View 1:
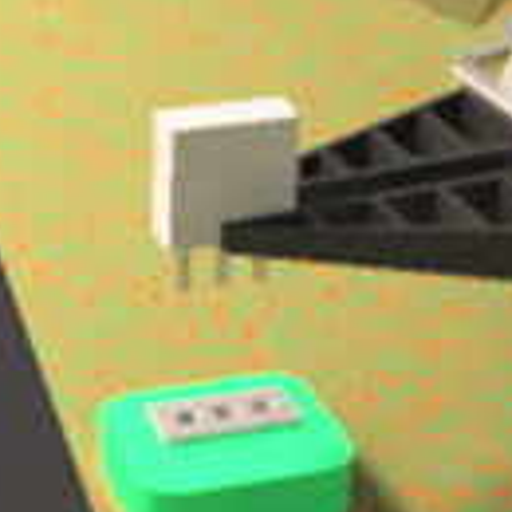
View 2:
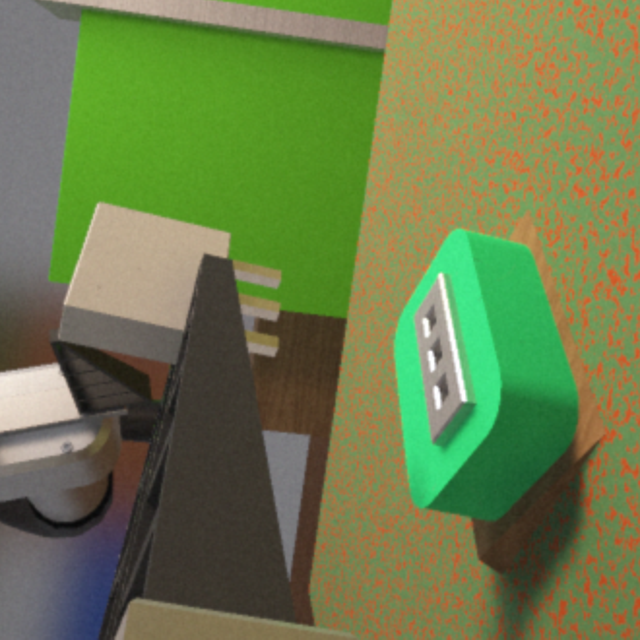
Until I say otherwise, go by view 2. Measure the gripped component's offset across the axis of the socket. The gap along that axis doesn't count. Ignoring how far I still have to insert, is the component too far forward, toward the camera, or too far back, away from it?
It's too far back.
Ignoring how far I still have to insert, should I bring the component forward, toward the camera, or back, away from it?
I should bring it forward.
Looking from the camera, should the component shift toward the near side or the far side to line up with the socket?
Near side
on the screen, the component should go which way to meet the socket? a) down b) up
a
